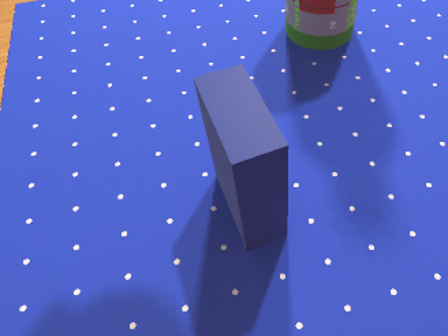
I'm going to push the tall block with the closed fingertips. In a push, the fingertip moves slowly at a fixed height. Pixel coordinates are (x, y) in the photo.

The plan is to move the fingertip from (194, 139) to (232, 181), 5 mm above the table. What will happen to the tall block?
It slides along with almost no turn.
